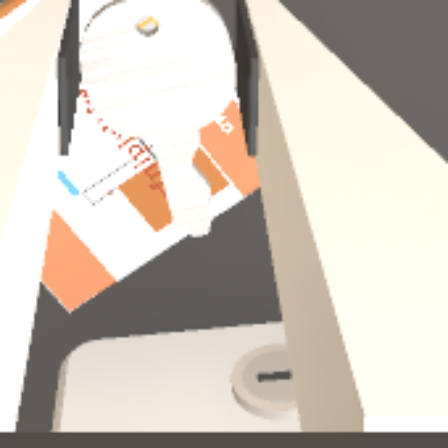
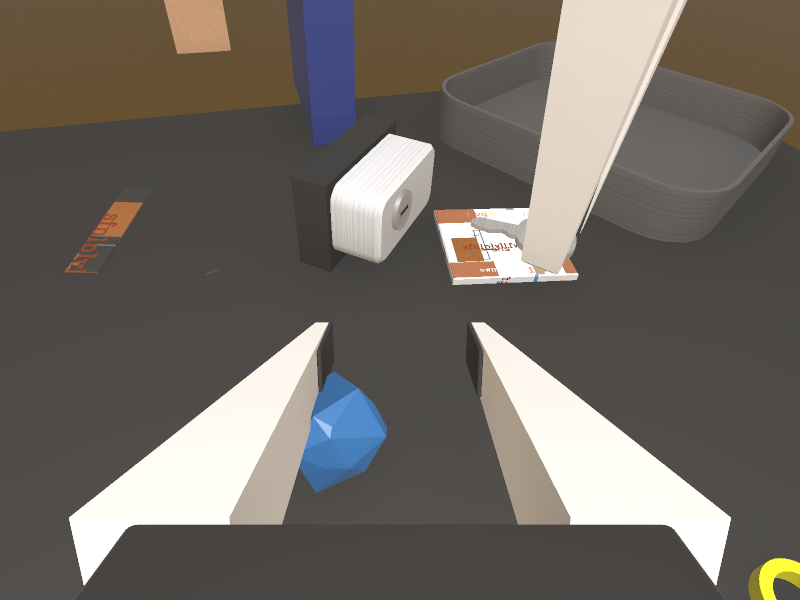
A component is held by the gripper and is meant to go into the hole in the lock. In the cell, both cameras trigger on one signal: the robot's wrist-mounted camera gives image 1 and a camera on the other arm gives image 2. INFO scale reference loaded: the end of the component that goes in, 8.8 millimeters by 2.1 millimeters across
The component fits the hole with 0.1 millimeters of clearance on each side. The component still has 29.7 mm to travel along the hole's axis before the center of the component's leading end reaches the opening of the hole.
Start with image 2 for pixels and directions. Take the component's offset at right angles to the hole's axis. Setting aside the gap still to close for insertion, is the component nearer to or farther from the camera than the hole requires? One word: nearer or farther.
farther
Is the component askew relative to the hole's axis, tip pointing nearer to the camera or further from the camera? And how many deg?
6° nearer
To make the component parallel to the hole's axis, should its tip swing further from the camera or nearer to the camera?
further
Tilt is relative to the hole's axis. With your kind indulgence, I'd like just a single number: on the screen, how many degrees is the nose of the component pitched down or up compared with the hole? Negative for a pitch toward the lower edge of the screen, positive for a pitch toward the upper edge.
-4°
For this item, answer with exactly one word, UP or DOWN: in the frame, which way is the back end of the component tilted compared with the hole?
UP
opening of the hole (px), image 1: (281, 375)
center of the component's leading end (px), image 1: (201, 232)
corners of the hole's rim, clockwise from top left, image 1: (256, 373), (304, 369), (305, 377), (257, 382)
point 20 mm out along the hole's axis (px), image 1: (272, 284)
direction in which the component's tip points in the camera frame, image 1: [0.23, 0.93, 0.27]
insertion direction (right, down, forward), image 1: [0.11, 0.95, 0.28]
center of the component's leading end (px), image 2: (471, 222)
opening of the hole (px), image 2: (404, 210)
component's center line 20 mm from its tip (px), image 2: (513, 231)
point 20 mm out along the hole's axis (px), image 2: (444, 222)
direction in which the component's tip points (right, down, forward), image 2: [-0.95, -0.24, 0.18]
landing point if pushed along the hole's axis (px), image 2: (413, 205)
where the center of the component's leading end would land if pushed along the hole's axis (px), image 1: (216, 366)
